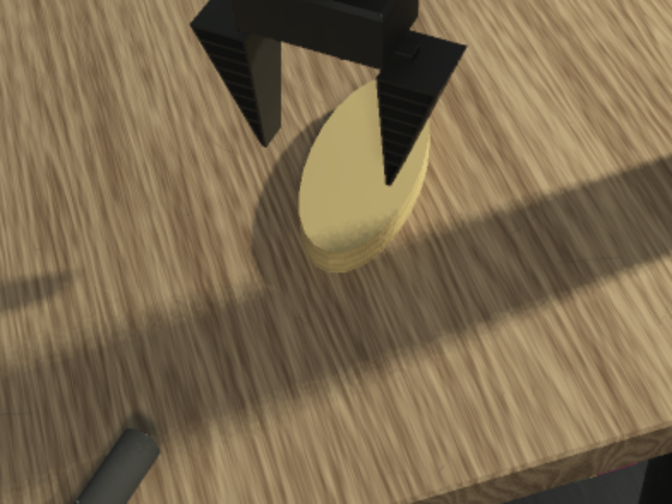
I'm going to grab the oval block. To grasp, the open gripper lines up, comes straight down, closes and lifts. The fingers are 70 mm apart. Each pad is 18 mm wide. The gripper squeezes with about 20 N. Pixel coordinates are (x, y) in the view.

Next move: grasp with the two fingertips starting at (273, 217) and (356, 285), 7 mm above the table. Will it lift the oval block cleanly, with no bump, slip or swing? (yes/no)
no
